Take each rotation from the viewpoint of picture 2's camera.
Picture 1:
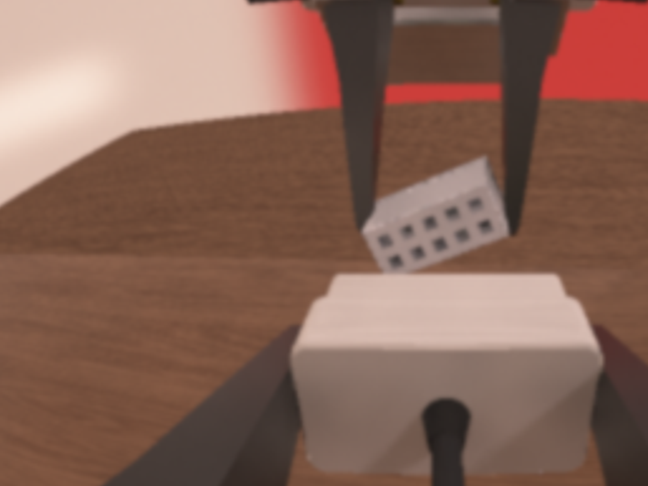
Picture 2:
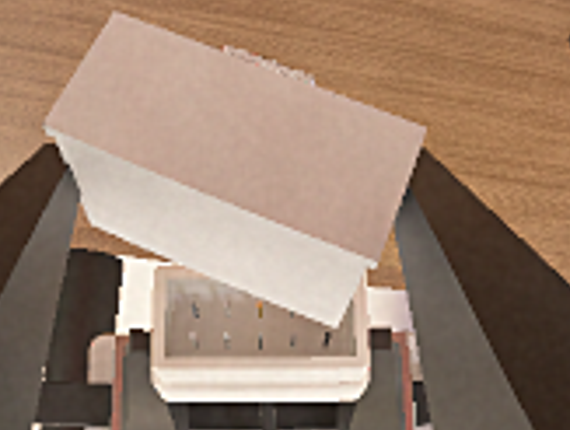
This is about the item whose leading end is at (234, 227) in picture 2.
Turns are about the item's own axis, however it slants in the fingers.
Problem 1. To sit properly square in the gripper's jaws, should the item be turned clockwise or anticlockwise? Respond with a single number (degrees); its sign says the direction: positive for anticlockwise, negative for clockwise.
23
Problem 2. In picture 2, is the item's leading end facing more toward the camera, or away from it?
Away
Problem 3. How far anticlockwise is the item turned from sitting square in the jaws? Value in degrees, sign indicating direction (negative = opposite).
-23
